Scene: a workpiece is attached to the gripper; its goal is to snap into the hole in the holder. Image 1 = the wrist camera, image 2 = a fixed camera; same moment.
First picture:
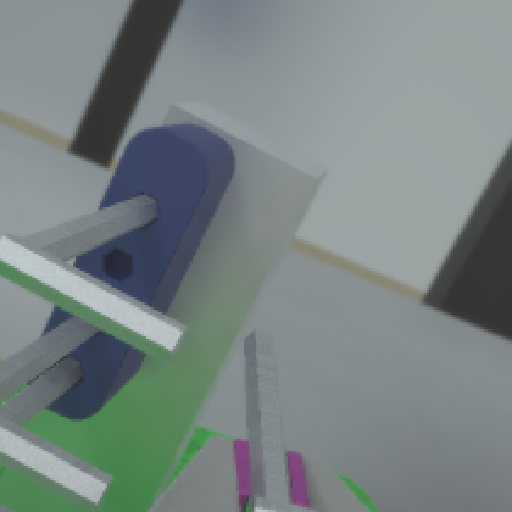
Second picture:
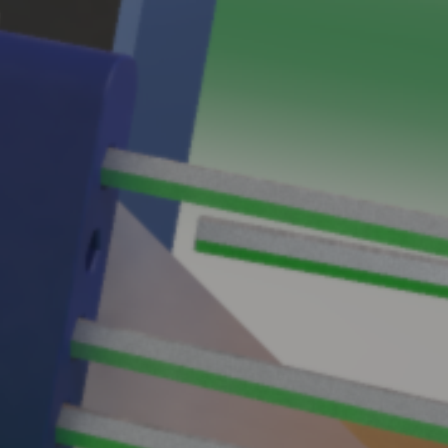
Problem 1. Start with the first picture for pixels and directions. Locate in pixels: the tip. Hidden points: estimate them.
[258, 342]
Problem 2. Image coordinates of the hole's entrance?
[116, 266]
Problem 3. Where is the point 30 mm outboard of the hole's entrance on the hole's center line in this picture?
[72, 291]
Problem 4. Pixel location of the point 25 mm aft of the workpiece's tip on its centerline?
[262, 385]
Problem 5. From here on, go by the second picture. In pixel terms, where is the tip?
[195, 232]
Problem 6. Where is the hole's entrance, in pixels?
[93, 252]
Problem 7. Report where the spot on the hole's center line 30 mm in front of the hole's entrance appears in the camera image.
[274, 292]
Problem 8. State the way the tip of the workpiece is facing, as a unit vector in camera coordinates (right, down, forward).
[-0.98, -0.17, 0.11]
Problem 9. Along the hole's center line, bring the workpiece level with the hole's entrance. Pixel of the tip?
[150, 223]
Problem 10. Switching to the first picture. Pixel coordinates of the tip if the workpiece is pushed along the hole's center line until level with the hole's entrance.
[264, 333]
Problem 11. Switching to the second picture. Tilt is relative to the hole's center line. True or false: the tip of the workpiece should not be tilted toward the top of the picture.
False
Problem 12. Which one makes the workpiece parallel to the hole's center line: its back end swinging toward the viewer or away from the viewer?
toward
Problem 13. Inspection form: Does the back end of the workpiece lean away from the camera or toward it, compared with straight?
The back end leans 12° away from the camera.
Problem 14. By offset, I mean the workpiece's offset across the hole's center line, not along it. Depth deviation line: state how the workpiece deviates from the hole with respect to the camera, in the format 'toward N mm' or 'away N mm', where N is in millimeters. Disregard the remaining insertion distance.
away 35.9 mm
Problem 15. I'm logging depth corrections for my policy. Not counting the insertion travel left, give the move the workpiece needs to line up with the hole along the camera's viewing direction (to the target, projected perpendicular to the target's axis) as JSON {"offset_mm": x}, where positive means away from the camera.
{"offset_mm": -35.9}
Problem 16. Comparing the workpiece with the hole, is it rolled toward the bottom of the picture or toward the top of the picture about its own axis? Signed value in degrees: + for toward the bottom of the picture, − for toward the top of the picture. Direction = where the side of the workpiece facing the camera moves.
+12
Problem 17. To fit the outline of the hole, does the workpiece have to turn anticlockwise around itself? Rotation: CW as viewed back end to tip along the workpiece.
no
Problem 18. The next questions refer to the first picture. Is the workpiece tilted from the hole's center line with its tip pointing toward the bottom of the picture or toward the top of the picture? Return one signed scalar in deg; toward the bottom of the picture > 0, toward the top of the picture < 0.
-5
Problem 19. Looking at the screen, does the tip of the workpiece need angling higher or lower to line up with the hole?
Lower
